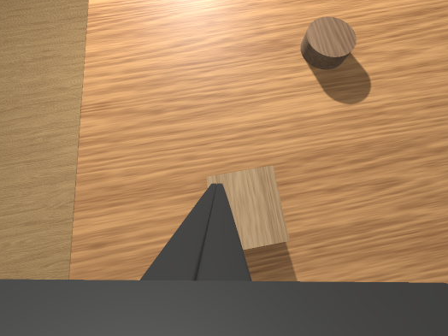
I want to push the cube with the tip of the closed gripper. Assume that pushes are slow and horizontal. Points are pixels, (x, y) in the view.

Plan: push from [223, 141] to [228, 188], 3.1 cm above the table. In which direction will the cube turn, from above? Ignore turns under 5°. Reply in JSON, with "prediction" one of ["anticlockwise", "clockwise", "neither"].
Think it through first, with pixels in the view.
In the view, it goes mostly down.
The center of mass is at [244, 206].
The push's line passes left of the center of mass.
Pushing down, left of the center of mass, turns it counterclockwise.
Answer: {"prediction": "anticlockwise"}
